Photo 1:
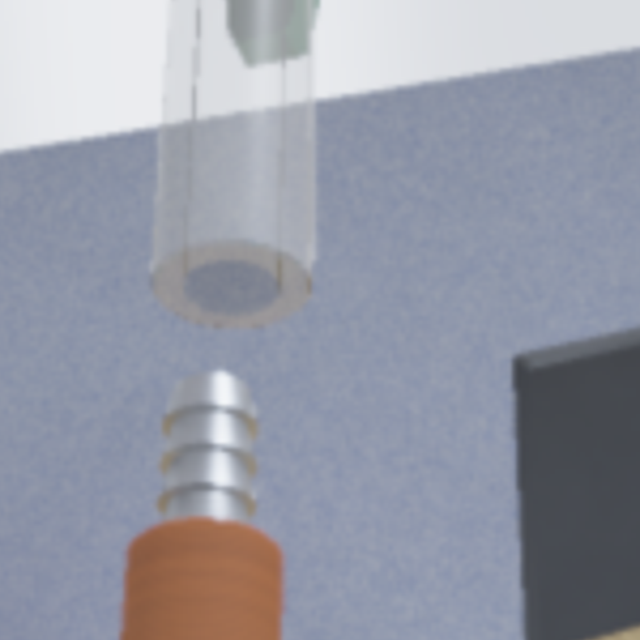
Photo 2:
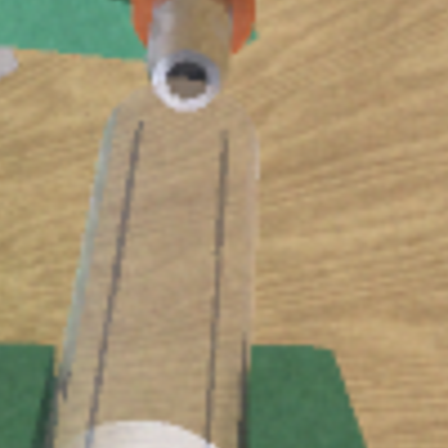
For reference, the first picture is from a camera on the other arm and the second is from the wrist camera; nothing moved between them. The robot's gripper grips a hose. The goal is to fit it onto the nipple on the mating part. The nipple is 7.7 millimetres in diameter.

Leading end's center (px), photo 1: (231, 288)
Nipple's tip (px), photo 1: (211, 392)
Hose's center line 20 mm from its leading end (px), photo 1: (238, 98)
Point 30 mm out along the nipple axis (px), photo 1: (224, 99)
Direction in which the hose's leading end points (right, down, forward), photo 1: [-0.01, 0.82, -0.57]
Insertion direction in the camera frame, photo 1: [-0.01, 0.82, -0.57]
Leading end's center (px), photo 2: (180, 147)
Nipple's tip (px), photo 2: (186, 80)
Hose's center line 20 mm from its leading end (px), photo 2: (166, 280)
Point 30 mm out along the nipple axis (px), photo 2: (168, 266)
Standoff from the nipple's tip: 0.96 cm
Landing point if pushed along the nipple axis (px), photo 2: (185, 94)
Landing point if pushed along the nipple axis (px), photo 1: (227, 389)

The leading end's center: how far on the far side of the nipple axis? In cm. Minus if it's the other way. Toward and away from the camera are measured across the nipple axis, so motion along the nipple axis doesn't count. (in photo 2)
0.14

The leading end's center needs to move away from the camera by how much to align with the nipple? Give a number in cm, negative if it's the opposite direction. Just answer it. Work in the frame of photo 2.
-0.14
